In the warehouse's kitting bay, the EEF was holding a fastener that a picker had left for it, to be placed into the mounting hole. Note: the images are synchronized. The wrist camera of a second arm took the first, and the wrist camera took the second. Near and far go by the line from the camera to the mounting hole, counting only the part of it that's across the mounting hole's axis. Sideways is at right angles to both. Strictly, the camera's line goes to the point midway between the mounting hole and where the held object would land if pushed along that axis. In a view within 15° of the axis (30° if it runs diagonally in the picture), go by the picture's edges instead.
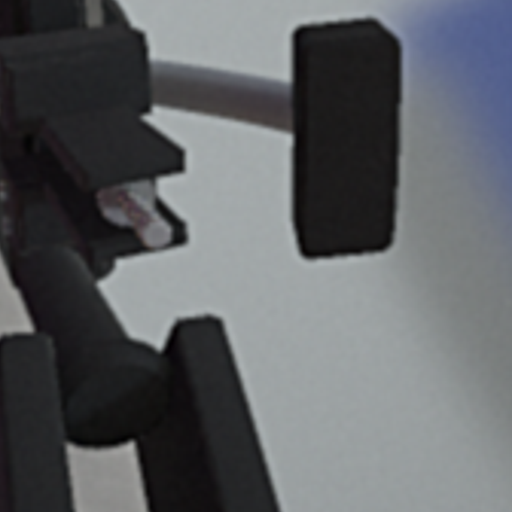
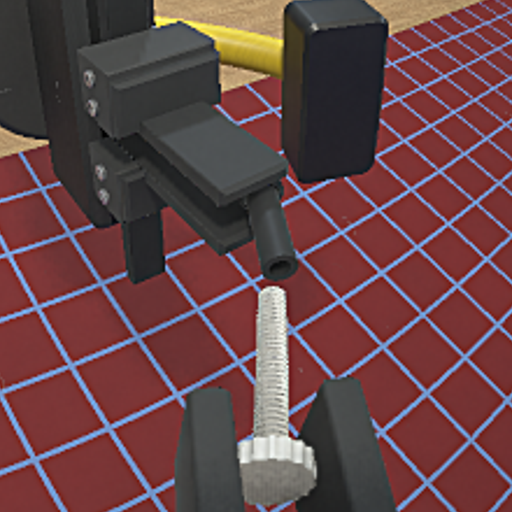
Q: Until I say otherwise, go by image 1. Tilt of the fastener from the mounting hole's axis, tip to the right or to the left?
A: left
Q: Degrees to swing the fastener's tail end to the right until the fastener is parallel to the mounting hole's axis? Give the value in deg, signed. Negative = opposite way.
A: -3
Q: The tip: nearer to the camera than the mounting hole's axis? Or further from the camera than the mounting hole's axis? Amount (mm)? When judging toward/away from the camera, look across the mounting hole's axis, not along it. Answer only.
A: further, 16.9 mm
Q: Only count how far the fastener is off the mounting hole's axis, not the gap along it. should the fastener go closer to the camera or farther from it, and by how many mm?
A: closer to the camera, 16.9 mm
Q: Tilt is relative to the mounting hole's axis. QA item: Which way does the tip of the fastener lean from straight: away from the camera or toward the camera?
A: The tip leans 14° toward the camera.
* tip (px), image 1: (157, 235)
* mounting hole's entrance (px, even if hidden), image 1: (50, 276)
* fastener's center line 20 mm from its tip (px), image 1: (135, 207)
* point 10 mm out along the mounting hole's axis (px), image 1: (31, 239)
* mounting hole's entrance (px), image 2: (280, 268)
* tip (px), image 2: (272, 296)
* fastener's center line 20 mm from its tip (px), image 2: (271, 402)
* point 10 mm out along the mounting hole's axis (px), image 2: (290, 308)
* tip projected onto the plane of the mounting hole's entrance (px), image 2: (247, 192)
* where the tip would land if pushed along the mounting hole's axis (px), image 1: (225, 311)
